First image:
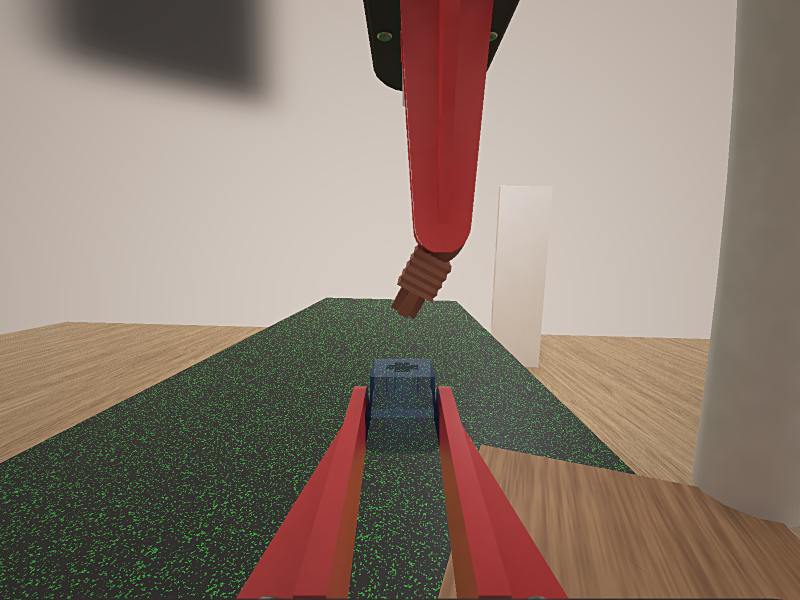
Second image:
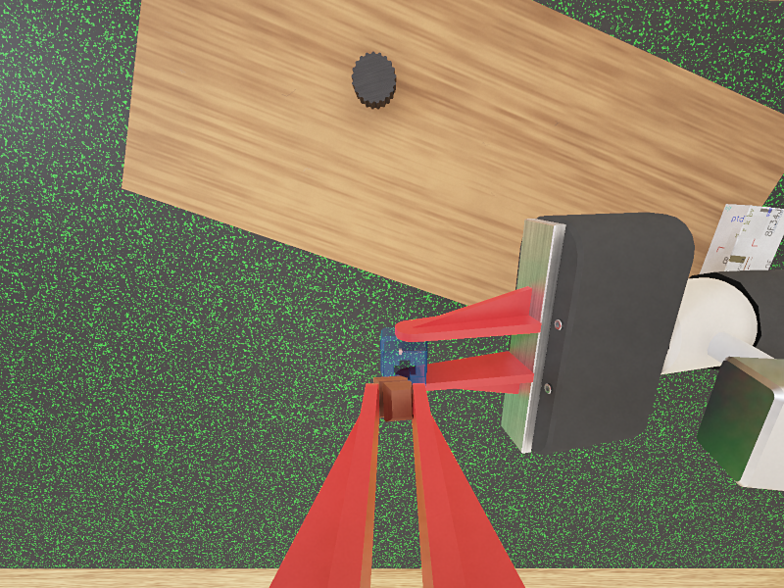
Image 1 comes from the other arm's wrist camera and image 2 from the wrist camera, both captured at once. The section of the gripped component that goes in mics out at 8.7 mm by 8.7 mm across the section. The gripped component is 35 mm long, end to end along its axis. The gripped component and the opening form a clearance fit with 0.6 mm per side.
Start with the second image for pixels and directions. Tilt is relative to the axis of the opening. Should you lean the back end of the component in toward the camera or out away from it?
away

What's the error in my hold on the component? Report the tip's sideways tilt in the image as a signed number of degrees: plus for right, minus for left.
-10°

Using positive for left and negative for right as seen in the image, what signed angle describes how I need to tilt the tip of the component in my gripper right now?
-10°

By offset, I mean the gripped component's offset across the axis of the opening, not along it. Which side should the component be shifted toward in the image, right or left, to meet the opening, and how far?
Right, 8.5 mm
